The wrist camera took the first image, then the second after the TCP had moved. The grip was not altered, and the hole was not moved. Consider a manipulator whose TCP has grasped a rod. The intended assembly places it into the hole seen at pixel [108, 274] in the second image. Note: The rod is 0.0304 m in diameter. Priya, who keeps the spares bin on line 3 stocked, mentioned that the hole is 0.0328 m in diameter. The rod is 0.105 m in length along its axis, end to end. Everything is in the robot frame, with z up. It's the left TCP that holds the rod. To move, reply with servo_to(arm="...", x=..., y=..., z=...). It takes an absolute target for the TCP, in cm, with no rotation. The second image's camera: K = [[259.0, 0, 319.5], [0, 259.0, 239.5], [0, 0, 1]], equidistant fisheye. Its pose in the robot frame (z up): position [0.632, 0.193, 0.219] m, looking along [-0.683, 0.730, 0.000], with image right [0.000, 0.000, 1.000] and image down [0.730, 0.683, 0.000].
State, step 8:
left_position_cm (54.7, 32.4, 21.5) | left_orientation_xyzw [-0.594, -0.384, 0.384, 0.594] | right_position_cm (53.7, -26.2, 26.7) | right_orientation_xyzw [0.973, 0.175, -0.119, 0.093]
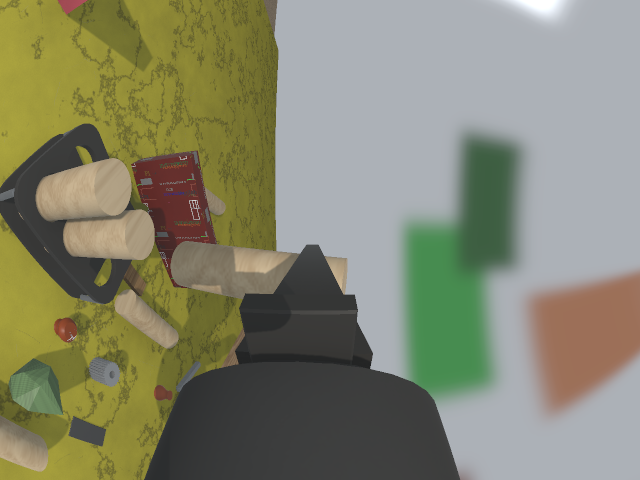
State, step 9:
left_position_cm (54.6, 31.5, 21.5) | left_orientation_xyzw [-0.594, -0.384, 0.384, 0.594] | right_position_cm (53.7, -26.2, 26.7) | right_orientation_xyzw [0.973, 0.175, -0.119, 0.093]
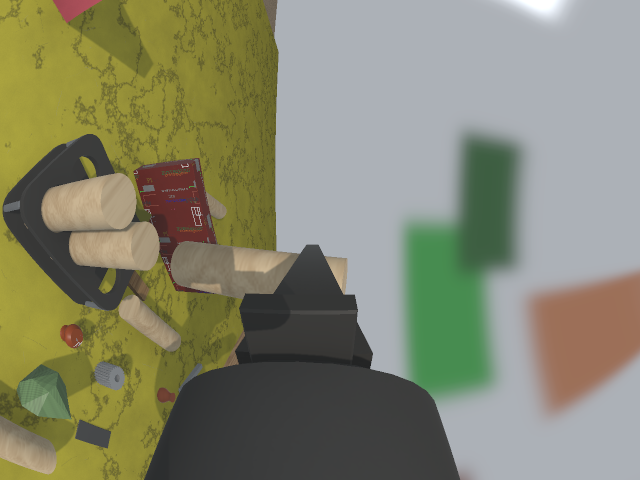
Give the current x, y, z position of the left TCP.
(54.6, 31.5, 21.5)
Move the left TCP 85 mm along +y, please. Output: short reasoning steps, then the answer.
Now at (54.6, 31.5, 21.5)
Move by (0.0, 8.5, 0.0)
x: 54.6 + 0.0 = 54.6
y: 31.5 + 8.5 = 40.0
z: 21.5 + 0.0 = 21.5
Final answer: servo_to(arm="left", x=54.6, y=40.0, z=21.5)
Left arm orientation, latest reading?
[-0.594, -0.384, 0.384, 0.594]
